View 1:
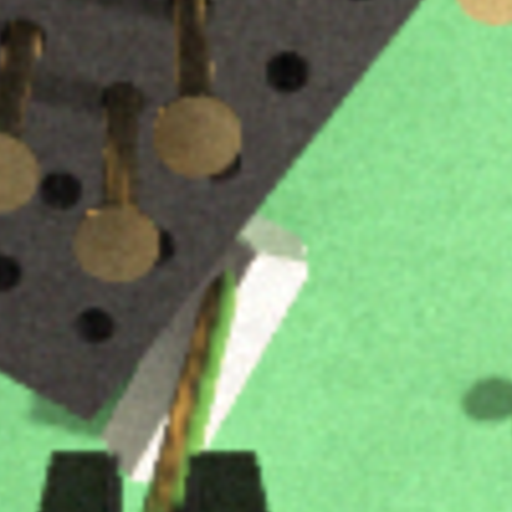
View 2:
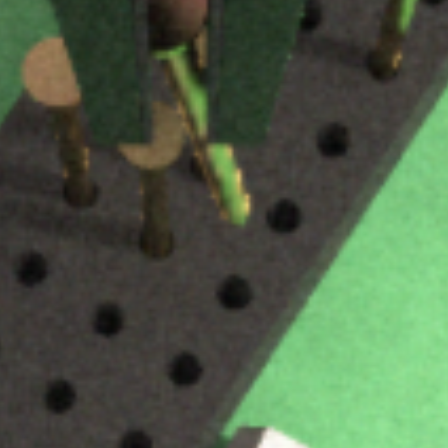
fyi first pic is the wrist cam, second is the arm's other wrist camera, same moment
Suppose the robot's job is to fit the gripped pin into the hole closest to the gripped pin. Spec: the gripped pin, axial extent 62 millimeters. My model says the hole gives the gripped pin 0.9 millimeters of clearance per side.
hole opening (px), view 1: [219, 162]
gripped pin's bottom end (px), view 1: [227, 270]
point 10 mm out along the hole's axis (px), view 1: [222, 194]
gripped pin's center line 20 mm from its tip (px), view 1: [203, 361]
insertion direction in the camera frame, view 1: [0.00, -0.48, 0.88]
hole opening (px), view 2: [233, 293]
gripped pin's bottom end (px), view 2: [240, 224]
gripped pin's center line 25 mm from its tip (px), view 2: [215, 155]
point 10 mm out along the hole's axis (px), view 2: [236, 272]
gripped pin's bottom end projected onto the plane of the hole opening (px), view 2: [233, 293]
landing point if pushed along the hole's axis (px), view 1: [218, 162]
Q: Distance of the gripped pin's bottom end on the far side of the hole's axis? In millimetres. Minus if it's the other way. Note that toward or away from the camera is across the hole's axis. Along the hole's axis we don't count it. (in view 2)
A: -0.1
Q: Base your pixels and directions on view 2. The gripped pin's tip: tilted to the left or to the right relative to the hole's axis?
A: right
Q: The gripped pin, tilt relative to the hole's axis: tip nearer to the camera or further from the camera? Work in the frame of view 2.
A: further
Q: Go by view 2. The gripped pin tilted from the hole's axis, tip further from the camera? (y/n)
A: yes
